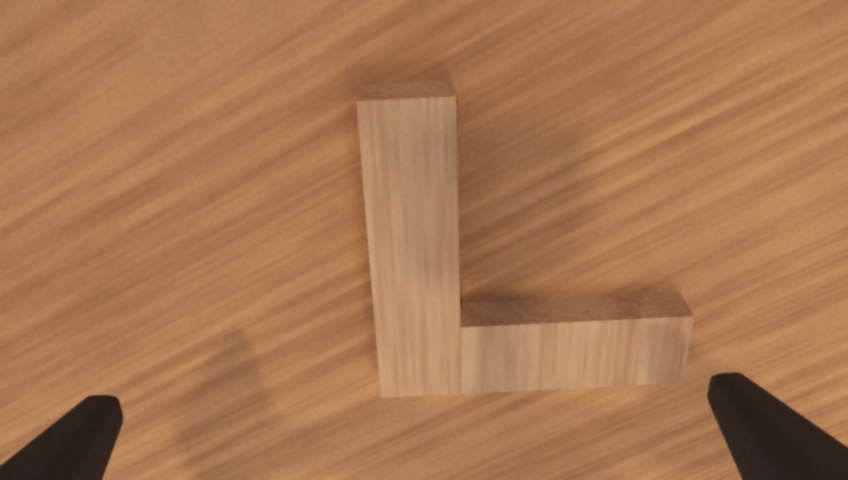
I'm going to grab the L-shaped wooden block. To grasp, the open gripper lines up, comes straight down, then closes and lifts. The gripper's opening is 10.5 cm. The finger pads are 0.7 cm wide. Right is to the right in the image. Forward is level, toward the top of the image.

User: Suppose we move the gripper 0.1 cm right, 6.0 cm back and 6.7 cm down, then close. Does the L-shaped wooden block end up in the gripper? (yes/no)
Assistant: no

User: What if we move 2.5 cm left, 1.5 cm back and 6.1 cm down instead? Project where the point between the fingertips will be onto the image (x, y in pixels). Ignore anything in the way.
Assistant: [313, 285]

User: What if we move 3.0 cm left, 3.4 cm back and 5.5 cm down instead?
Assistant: [297, 361]

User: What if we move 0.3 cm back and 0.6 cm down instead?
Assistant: [416, 388]

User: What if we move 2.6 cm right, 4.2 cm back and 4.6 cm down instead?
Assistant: [517, 403]

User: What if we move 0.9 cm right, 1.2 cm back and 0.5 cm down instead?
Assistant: [462, 428]
